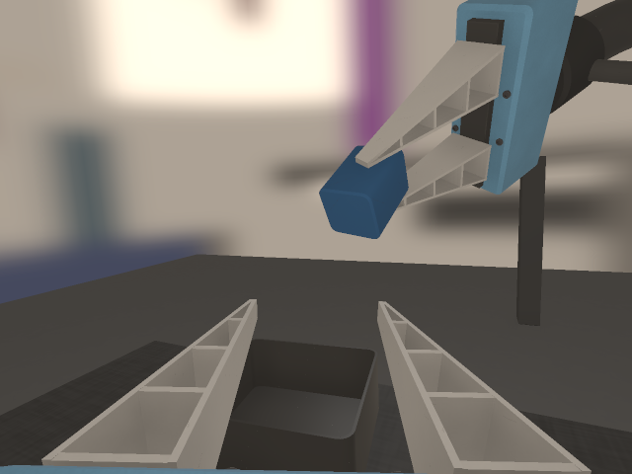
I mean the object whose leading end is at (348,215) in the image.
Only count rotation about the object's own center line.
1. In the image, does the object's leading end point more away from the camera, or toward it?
toward

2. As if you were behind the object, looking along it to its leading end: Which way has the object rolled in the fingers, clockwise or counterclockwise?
clockwise

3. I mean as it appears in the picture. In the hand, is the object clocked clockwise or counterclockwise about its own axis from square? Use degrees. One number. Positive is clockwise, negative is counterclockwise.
-4.4
